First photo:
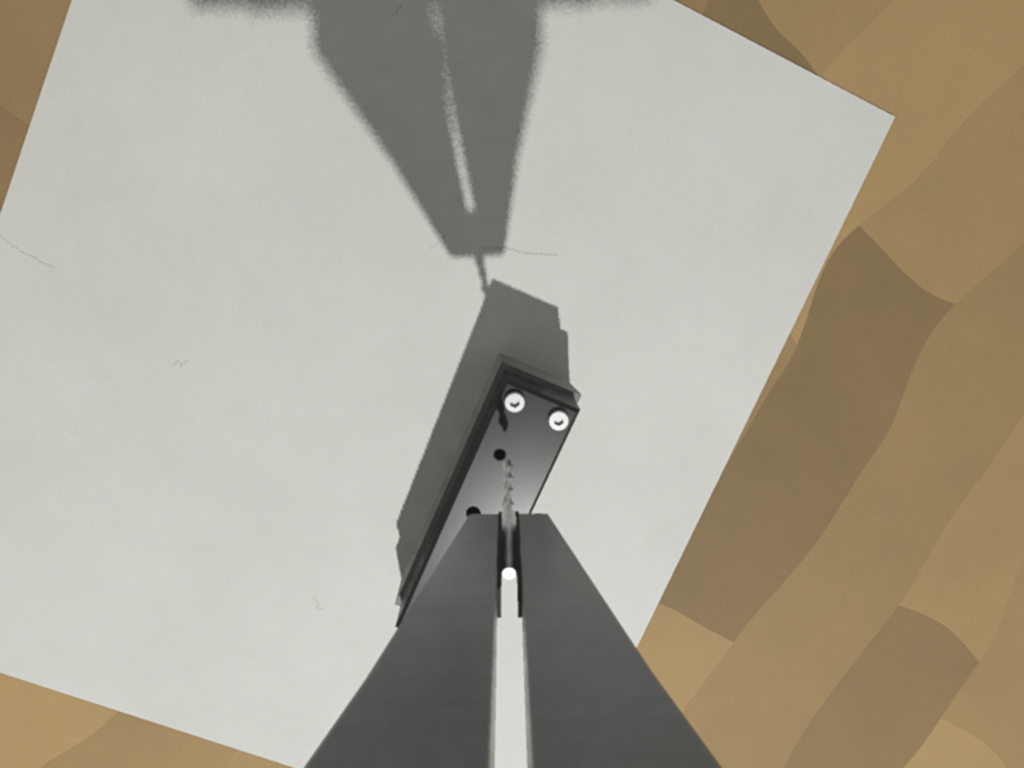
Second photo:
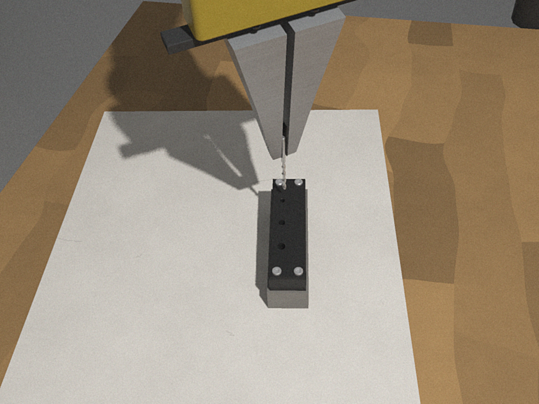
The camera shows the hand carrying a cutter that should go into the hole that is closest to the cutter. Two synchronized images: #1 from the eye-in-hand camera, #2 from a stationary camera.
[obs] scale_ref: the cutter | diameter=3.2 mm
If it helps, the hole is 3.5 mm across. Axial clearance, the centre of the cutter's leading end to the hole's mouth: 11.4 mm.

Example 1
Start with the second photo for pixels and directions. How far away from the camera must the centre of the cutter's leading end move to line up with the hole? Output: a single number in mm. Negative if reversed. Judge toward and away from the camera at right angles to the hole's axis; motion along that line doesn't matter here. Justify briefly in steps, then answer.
The second photo: leading end at [284, 188], hole at [282, 200]
The first photo: leading end at [508, 462], hole at [499, 454]
Let g be the gap along the axis, d the offset away from the second photo's camera, and s the offset to the right in the second photo
s ≈ 1.6 mm
In the second photo it looks 9.2 mm out along the axis: 0.64 g + 0.77 d = 9.2
In the first photo it looks 2.3 mm out along the axis: 0.33 g - 0.87 d + 0.36 s = 2.3
Solving: g = 11.5 mm, d = 2.4 mm
=> -2.4

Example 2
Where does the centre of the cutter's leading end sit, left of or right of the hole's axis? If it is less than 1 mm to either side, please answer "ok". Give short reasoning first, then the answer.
Leading end at [284, 188], hole at [282, 200]
Gap along the axis ≈ 11.4 mm
Pushed straight in, it lands at [284, 197]
Its miss has a component of 2.1 px right
Scale that way ≈ 1.3 px/mm
Offset = 2.1 / 1.3 = 1.6 mm
=> right

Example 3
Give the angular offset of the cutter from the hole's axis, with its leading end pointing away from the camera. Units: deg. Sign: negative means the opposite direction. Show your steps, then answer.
If it were straight, the cutter would be seen about 41° from end-on
It's seen about 37° from end-on
Its back end leans 41 - 37 = 4° towards the camera, so its leading end points away from the camera
=> 4
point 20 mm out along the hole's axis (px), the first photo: [500, 478]
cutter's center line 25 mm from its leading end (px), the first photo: [508, 501]
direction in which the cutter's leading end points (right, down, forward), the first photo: [-0.02, -0.27, 0.96]
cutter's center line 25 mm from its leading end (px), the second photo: [283, 167]
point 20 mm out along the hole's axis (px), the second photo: [281, 183]
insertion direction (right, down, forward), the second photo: [0.04, 0.64, 0.77]
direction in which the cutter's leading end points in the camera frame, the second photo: [0.04, 0.59, 0.81]
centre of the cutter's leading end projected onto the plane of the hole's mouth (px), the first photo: [507, 449]

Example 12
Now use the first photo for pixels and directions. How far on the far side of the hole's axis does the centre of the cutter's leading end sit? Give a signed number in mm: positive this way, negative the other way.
-1.6

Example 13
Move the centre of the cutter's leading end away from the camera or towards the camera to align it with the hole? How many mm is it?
1.6 mm away
